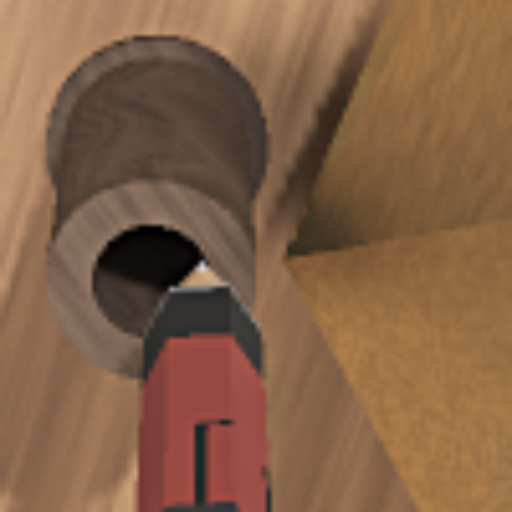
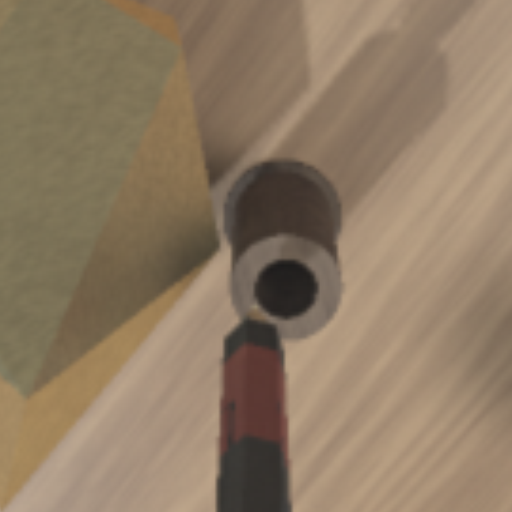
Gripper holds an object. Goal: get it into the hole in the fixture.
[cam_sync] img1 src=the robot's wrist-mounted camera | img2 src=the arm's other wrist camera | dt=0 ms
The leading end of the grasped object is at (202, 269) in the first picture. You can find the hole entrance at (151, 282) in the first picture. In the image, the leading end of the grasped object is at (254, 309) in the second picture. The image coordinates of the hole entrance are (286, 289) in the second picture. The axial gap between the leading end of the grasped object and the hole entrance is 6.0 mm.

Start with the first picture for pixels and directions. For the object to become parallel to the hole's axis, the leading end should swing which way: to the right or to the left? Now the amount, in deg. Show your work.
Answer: Leading end at (202, 269)
50 mm back along its center line: (203, 481)
If it were straight, that would be at (203, 481)
The difference has a component of 0.0 px to the left
At about 12.37 px/mm, that's 0.0 / 12.37 = 0.0 mm
Its rear end leans asin(0.0 / 50) = 0° that way
=> 0 deg

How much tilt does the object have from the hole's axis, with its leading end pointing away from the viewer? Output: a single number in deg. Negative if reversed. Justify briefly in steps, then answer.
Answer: If it were straight, the object would be seen about 20° from end-on
It's seen about 20° from end-on
Its rear end leans 20 - 20 = 0°
=> 0

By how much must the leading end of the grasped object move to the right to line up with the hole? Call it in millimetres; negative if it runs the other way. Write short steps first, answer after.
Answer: Leading end at (202, 269), hole at (151, 282)
Gap along the axis ≈ 6.0 mm
Pushed straight in, it lands at (202, 248)
Its miss has a component of 49.9 px to the right
Scale that way ≈ 10.23 px/mm
Offset = 49.9 / 10.23 = 4.9 mm
=> -4.9

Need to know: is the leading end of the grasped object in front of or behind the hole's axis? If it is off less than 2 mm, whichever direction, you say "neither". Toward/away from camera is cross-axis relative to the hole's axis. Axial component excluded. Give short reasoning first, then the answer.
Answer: The first picture: leading end at (202, 269), hole at (151, 282)
The second picture: leading end at (254, 309), hole at (286, 289)
Let g be the gap along the axis, d the offset away from the first picture's camera, and s the offset to the right in the first picture
s ≈ 4.9 mm
In the first picture it looks -1.5 mm out along the axis: 0.34 g + 0.94 d - 0.02 s = -1.5
In the second picture it looks 3.3 mm out along the axis: 0.34 g - 0.86 d - 0.38 s = 3.3
Solving: g = 6.0 mm, d = -3.6 mm
=> in front

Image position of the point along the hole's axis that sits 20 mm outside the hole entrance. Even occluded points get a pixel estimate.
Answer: (148, 357)

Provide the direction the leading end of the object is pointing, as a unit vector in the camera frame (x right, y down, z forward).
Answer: [-0.01, -0.46, 0.89]

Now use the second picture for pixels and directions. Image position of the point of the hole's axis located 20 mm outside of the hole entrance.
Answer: (288, 328)

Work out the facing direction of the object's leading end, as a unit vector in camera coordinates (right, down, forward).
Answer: [-0.01, -0.46, 0.89]

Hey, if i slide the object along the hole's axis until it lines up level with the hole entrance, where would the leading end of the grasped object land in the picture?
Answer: (254, 298)

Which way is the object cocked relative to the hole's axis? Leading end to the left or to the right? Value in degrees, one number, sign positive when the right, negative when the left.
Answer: 0
